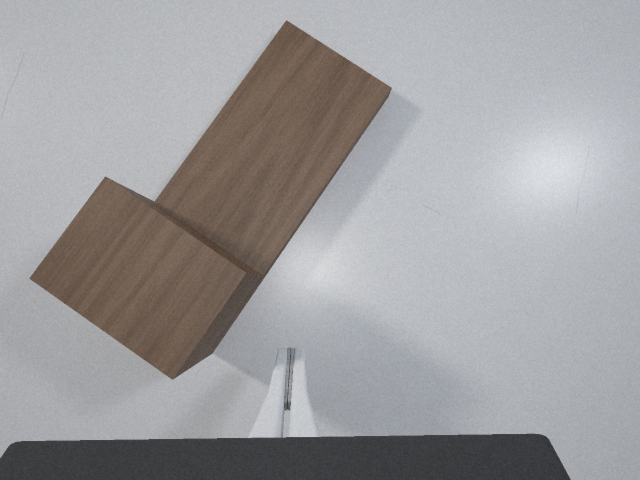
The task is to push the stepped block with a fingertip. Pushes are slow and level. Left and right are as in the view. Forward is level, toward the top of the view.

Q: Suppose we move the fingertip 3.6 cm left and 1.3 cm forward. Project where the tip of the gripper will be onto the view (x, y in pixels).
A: (197, 315)

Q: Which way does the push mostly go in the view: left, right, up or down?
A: left

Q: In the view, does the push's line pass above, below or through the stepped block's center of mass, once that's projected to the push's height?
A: Below it

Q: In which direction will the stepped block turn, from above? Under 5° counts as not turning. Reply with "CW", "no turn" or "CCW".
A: CW

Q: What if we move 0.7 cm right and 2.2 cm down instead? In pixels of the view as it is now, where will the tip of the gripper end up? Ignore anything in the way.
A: (310, 343)

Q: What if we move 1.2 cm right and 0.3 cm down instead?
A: (322, 350)

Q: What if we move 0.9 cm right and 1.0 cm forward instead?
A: (314, 324)

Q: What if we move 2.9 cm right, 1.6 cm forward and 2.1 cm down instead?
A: (362, 306)

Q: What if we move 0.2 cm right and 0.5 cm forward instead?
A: (295, 338)
